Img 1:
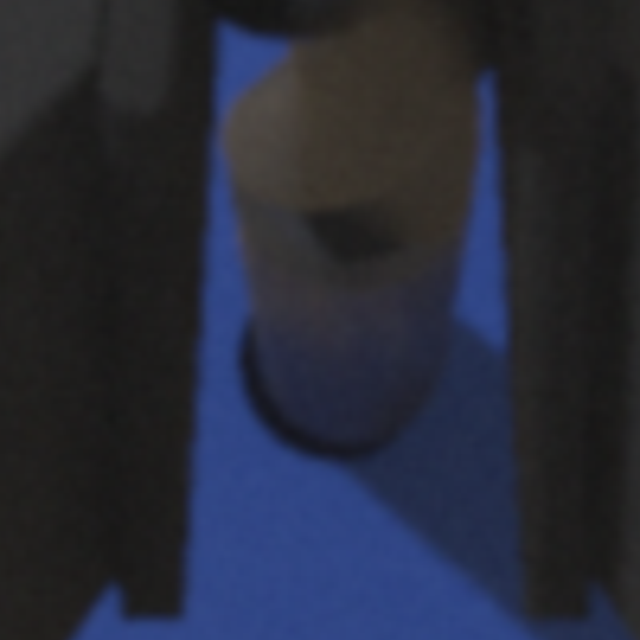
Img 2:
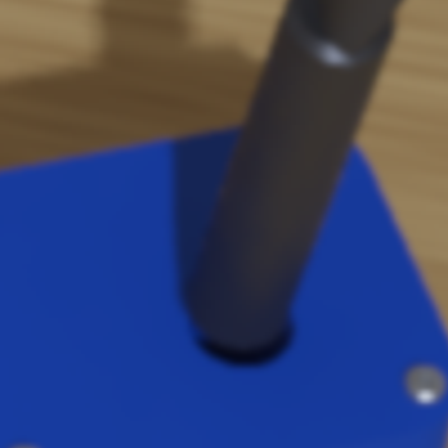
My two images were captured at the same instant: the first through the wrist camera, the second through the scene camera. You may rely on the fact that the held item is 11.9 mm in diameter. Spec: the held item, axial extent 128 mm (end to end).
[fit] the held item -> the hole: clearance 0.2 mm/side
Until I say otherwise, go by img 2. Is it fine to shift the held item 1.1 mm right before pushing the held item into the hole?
Not yet. Tilt the held item's back end 5° left and 3° to the far side, pivoting on its lower end. Then make that move, and guide it straight in.
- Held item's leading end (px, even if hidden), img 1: (353, 345)
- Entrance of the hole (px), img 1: (334, 359)
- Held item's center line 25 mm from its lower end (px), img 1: (352, 276)
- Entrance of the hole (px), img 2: (241, 324)
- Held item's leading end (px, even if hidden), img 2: (234, 309)
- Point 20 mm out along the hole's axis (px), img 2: (264, 216)
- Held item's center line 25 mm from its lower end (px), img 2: (279, 186)
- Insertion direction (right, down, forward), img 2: [-0.02, 0.66, 0.75]
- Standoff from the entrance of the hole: 2.2 mm
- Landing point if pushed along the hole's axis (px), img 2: (231, 321)
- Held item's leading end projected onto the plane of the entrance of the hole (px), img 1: (350, 350)
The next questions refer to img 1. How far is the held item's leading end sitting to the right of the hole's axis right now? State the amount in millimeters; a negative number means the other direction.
1.0
